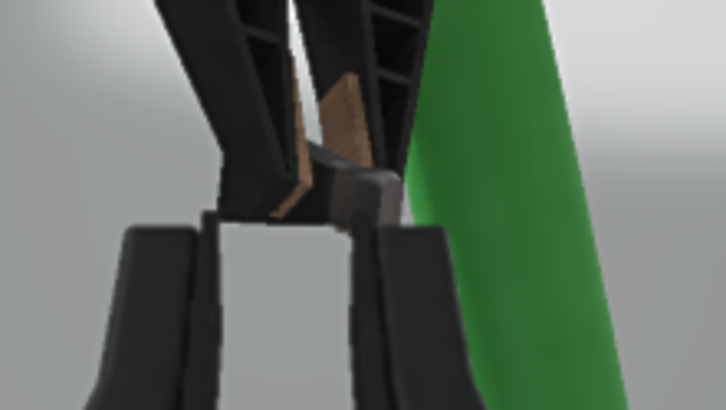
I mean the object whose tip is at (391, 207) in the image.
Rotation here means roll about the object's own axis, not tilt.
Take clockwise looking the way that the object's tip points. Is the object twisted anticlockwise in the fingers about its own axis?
no
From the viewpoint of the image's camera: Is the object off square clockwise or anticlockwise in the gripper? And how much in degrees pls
anticlockwise, 9°
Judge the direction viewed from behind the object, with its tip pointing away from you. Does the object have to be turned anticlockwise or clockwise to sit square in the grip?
anticlockwise
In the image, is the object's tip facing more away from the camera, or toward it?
toward
